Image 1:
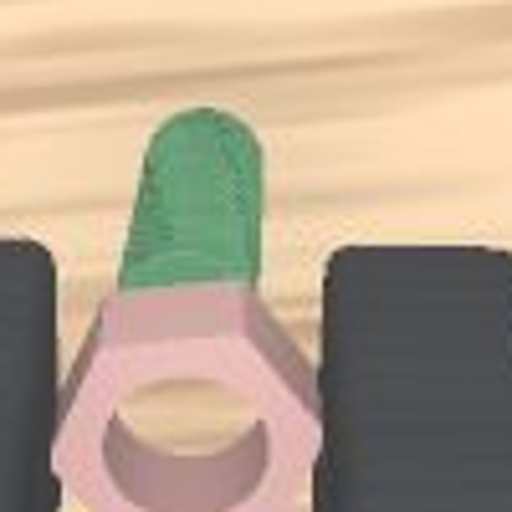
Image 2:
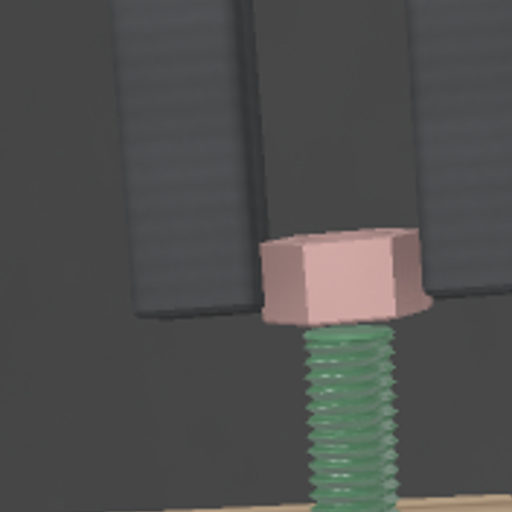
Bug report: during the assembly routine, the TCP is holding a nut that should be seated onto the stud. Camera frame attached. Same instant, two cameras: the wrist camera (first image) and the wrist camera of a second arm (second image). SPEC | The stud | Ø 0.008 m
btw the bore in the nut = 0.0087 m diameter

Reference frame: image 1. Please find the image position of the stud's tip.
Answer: (184, 316)
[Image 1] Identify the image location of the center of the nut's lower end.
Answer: (188, 387)
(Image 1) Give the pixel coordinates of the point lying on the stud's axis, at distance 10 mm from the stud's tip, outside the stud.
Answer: (172, 406)
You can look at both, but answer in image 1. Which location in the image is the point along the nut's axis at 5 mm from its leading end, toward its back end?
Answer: (186, 432)
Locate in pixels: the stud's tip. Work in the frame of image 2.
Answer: (348, 330)
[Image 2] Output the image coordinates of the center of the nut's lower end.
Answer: (347, 316)
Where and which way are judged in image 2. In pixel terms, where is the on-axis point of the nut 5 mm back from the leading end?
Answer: (343, 257)
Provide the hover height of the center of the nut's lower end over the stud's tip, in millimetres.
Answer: 0.8 mm
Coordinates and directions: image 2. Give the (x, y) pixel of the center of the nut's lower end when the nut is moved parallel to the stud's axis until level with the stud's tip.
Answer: (348, 325)
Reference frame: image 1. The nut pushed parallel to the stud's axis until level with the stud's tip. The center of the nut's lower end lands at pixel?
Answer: (189, 380)
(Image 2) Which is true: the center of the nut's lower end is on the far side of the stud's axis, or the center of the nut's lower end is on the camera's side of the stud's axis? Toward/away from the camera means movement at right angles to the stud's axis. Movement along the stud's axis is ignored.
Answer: far side
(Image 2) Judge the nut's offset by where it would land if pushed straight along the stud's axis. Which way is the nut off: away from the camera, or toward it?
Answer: away
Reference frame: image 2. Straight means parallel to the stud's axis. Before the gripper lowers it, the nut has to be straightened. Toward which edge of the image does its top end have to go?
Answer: Right
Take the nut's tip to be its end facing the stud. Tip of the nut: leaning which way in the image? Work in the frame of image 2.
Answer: Right
